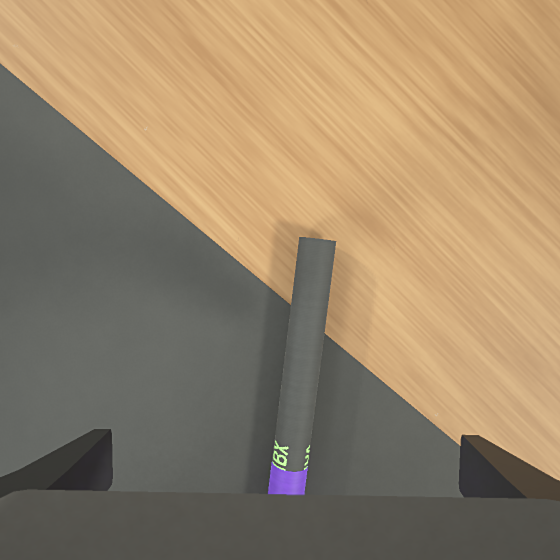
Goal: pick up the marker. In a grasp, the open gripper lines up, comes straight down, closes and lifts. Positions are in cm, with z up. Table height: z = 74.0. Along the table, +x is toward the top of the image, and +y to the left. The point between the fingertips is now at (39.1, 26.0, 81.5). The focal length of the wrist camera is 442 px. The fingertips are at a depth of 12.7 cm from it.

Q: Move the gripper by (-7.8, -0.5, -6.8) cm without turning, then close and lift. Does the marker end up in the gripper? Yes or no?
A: Yes

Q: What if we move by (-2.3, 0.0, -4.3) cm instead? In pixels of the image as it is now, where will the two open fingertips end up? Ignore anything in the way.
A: (157, 459) and (414, 463)
